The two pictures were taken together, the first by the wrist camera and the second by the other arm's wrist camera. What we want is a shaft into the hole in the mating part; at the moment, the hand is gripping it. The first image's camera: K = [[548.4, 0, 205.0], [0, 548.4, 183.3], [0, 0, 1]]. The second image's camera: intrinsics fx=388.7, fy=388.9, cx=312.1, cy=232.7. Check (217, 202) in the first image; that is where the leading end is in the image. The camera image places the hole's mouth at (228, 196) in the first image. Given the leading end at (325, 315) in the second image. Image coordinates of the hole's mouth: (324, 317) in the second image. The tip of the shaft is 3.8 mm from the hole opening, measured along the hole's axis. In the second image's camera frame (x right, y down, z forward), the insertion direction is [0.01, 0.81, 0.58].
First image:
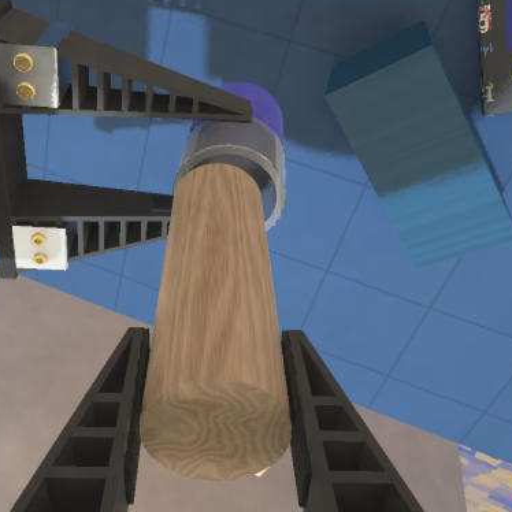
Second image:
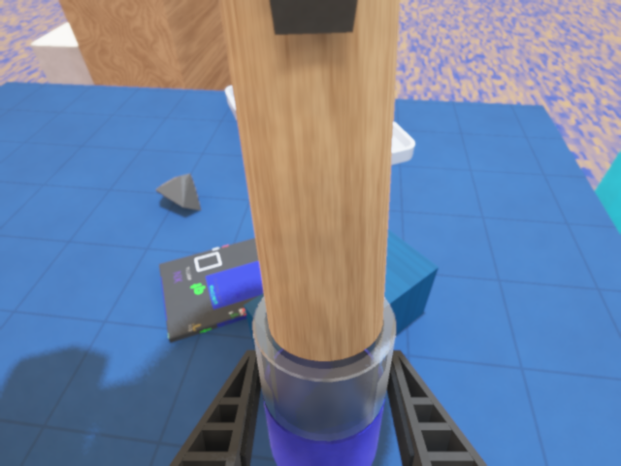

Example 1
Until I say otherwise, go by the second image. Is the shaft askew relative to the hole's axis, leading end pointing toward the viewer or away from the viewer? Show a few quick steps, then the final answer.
Leading end at (325, 315)
50 mm back along its center line: (313, 72)
If it were straight, that would be at (327, 76)
The difference has a component of 6.2 px away from the viewer
At about 1.68 px/mm, that's 6.2 / 1.68 = 3.7 mm
Its tail end leans asin(3.7 / 50) = 4° that way, so its leading end points toward the viewer
Answer: toward
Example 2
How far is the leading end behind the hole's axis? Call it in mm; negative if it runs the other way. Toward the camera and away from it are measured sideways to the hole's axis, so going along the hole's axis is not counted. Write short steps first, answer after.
The second image: leading end at (325, 315), hole at (324, 317)
The first image: leading end at (217, 202), hole at (228, 196)
Let g be the gap along the axis, d the offset away from the second image's camera, and s the offset to the right in the second image
s ≈ 0.3 mm
In the second image it looks 0.4 mm out along the axis: 0.67 g + 0.74 d = 0.4
In the first image it looks -2.9 mm across the axis (right is positive): 1.0 d - 0.03 s = -2.9
Solving: g = 3.8 mm, d = -2.9 mm
Answer: -2.9
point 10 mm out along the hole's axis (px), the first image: (226, 215)
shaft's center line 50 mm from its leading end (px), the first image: (216, 326)
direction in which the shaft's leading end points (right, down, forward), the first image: [0.02, -0.47, 0.88]
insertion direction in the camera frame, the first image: [0.10, -0.50, 0.86]
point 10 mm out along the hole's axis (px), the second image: (324, 285)
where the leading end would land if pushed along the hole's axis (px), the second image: (325, 327)
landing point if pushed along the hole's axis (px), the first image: (218, 195)
